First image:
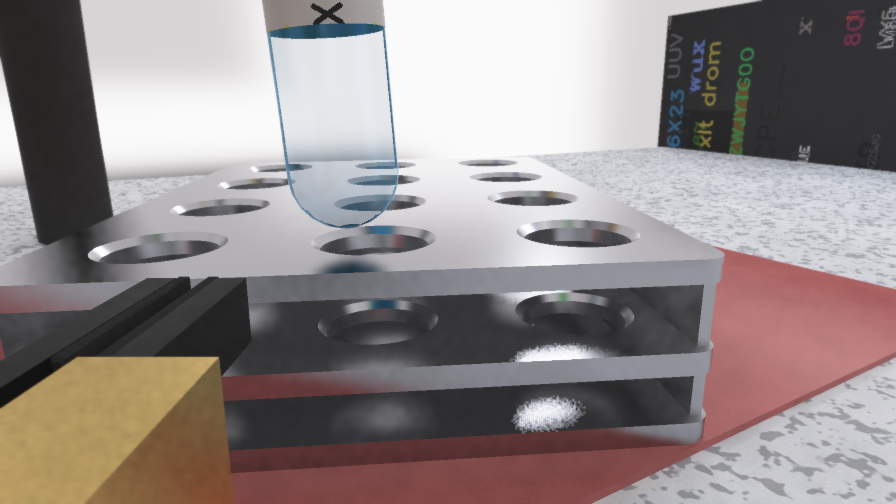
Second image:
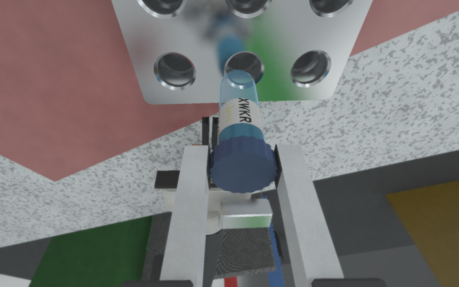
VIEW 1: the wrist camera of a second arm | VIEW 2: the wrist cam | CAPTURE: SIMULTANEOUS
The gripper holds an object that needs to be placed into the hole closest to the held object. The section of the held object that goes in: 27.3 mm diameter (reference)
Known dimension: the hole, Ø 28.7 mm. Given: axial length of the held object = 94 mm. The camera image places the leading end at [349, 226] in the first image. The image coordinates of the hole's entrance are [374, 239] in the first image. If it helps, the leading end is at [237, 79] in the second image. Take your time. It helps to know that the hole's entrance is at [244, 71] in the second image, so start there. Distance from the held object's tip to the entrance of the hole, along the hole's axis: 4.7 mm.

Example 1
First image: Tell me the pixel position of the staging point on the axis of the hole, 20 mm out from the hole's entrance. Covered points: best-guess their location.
[370, 162]

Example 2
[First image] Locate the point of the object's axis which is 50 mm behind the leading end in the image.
[325, 15]

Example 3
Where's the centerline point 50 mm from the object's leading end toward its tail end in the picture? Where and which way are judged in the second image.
[239, 119]

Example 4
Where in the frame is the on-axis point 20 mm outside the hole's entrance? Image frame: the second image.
[246, 84]

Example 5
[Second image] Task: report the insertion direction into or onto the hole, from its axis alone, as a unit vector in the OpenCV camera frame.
[-0.06, -0.73, 0.68]

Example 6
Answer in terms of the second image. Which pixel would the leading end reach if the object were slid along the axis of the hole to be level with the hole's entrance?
[236, 76]

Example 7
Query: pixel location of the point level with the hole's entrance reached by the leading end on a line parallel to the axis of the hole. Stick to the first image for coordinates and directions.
[351, 244]

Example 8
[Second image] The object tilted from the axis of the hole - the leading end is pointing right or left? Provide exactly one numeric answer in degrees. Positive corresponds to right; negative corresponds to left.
+2.9

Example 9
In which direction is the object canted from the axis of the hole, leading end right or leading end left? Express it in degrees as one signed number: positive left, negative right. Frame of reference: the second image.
-2.9

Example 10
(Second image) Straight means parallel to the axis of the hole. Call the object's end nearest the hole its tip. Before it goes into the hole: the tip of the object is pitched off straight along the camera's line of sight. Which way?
Away from the lens

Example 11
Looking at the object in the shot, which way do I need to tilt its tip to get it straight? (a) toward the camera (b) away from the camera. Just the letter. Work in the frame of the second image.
a

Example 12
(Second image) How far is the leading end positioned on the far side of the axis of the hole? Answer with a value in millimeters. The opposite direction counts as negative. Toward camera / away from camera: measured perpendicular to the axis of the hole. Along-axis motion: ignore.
+3.3
